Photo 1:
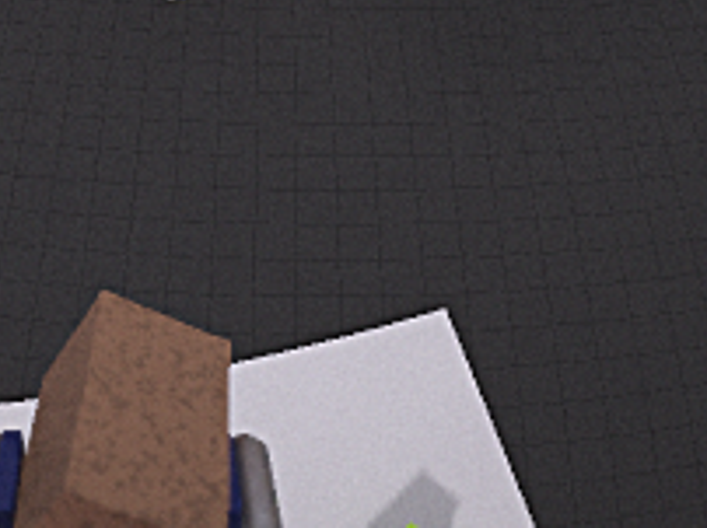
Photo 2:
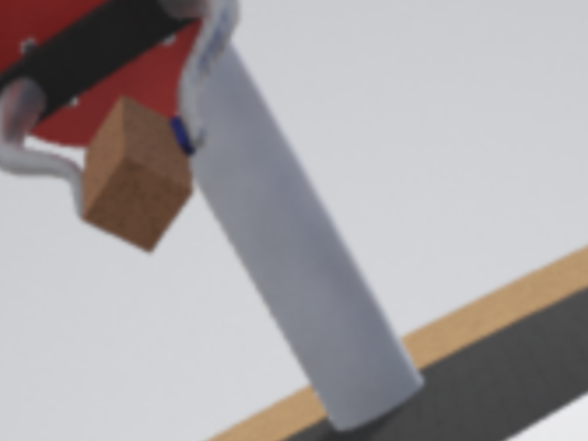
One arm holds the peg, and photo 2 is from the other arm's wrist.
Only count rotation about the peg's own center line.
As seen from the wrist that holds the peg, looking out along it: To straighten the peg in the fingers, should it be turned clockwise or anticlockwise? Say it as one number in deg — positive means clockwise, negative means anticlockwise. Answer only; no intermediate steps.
-26
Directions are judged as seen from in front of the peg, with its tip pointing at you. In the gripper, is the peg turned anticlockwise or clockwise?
anticlockwise
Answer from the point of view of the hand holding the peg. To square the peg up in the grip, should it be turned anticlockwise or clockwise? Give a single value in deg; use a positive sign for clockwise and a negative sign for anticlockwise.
-26
